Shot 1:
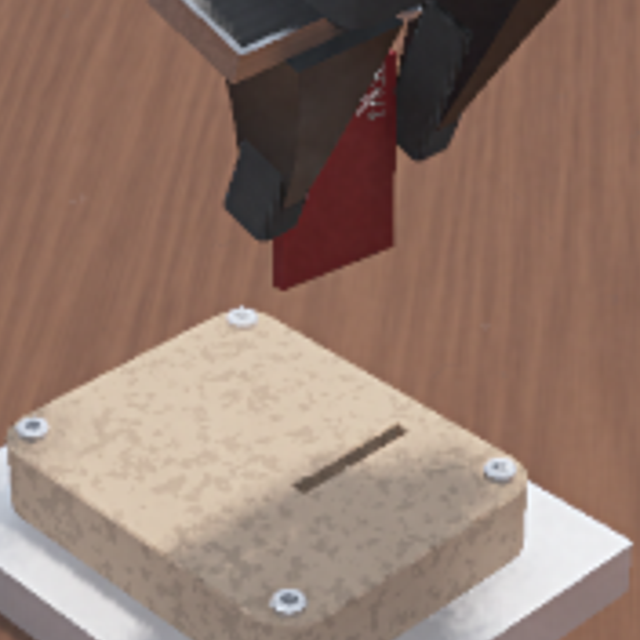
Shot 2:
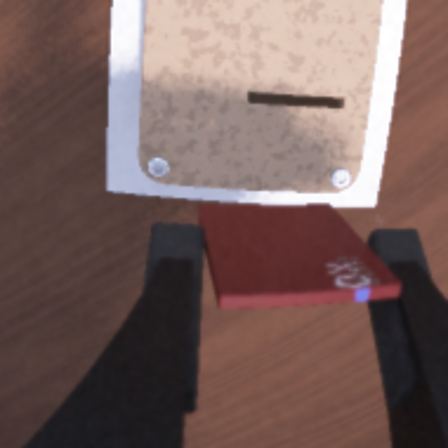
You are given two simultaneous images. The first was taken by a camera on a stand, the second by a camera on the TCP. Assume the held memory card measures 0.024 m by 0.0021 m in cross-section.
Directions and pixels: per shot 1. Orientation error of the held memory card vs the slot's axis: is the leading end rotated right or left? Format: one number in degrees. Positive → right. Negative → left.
0

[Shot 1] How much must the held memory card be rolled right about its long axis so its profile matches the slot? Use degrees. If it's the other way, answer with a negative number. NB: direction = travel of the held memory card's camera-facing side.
-1

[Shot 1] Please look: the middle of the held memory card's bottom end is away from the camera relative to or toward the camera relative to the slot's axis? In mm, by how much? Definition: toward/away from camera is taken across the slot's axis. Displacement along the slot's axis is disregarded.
12.9 mm toward

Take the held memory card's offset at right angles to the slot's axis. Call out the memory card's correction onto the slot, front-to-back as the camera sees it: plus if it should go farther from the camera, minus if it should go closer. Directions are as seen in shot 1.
+12.9 mm

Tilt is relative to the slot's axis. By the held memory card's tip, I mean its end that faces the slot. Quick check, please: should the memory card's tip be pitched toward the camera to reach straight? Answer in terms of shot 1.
No

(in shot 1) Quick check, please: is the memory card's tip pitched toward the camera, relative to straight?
Yes
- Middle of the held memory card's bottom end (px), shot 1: [334, 267]
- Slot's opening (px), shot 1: [351, 457]
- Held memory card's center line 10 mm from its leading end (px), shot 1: [335, 206]
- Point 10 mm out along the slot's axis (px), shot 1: [352, 408]
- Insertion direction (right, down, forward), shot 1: [0.00, 0.82, 0.57]
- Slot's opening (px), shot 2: [296, 101]
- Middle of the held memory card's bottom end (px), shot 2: [264, 209]
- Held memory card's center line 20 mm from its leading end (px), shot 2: [291, 258]
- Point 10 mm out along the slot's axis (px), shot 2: [302, 113]
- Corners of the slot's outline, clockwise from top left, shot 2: [248, 92], [345, 98], [343, 109], [247, 103]
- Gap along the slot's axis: 45.9 mm
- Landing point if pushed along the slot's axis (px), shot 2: [250, 124]
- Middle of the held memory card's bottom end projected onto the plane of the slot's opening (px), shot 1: [333, 504]

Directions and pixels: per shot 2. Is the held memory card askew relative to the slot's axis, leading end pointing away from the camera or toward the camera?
Away

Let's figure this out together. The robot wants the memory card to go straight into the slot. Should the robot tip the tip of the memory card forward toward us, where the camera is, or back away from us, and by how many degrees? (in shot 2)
Forward toward us, 4 degrees.
